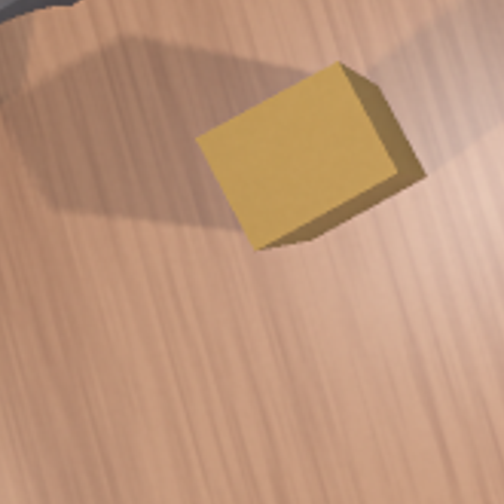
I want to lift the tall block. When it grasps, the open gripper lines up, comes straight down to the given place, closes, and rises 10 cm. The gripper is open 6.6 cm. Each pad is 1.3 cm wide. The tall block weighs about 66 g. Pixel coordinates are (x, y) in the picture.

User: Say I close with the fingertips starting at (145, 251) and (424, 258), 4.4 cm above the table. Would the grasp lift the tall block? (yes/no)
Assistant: no
